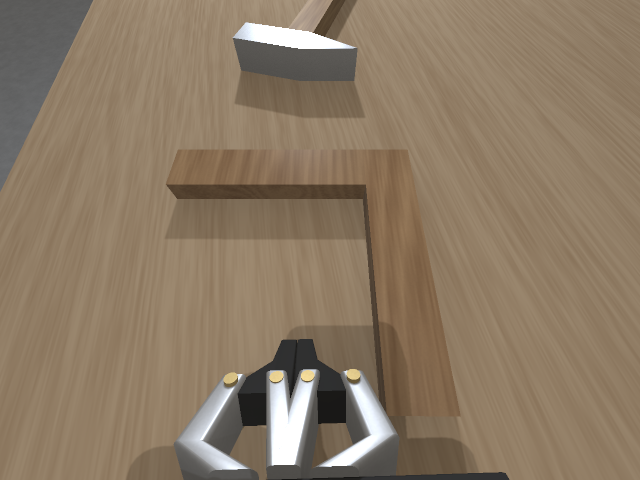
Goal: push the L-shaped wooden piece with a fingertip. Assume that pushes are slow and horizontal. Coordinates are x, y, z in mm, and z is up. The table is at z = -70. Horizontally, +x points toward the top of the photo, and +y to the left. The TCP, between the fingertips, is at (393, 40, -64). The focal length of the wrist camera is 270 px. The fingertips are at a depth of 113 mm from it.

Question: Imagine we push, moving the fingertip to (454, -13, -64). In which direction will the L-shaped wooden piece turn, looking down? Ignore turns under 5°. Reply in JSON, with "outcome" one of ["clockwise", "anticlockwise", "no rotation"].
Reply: {"outcome": "anticlockwise"}
